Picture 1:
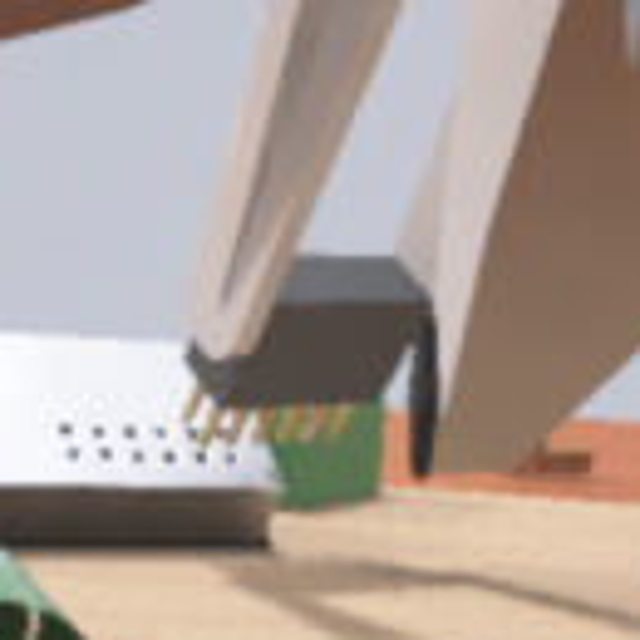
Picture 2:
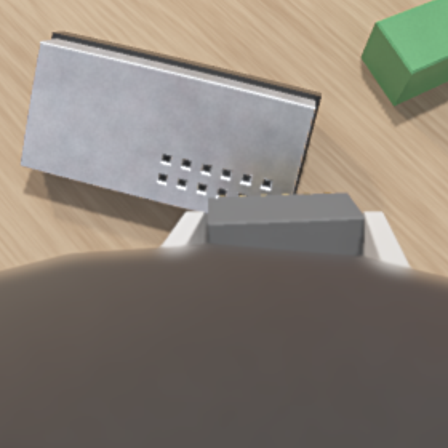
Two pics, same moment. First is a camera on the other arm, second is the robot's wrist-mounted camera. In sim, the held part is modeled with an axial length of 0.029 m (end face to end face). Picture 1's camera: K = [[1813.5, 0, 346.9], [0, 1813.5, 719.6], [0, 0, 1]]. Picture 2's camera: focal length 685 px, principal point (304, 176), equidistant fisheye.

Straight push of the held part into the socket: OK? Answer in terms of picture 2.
Not yet. Tilt the held part's rear end 7 degrees left and 3 degrees farther from the camera, pivoting on its leading end. Roll it 14 degrees clockwise, as seen from its rear end. Move the held part 15.9 mm left. Then push it straight in.

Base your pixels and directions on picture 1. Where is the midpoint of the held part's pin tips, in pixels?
(258, 429)

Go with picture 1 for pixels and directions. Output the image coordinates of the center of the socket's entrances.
(151, 444)

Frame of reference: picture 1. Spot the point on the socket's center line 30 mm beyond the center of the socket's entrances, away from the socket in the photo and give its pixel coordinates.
(205, 287)

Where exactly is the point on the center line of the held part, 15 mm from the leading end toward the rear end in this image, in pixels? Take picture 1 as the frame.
(298, 352)

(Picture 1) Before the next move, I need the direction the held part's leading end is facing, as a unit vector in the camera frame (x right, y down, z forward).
[-0.42, 0.66, 0.63]

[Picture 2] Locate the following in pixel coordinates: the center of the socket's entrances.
(214, 181)

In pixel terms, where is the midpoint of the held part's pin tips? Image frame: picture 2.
(274, 207)

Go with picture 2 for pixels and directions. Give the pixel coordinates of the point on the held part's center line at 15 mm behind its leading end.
(280, 226)

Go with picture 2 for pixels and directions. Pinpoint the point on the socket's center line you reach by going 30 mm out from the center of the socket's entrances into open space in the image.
(195, 218)

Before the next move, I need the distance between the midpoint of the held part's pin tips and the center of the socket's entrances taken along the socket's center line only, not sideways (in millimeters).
4.8

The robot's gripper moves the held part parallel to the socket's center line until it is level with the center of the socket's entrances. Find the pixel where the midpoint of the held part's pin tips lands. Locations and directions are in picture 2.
(275, 201)

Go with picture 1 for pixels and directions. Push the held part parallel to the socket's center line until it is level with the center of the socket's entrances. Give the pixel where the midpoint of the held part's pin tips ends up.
(249, 452)
